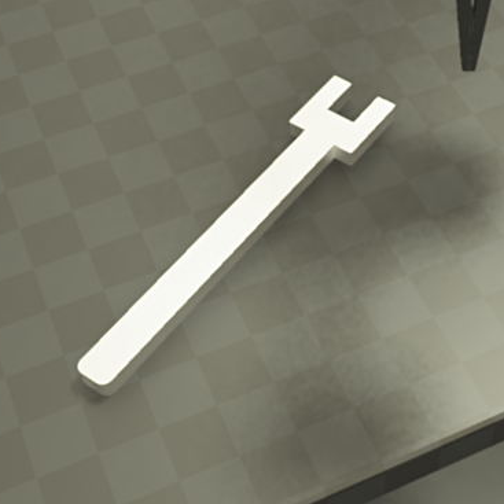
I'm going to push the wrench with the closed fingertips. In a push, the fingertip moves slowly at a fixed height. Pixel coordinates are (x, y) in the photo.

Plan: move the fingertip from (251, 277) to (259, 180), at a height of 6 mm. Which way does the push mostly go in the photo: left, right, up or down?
up

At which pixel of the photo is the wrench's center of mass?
(254, 212)

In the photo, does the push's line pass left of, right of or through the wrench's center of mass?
Through it

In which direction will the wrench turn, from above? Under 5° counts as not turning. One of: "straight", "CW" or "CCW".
straight
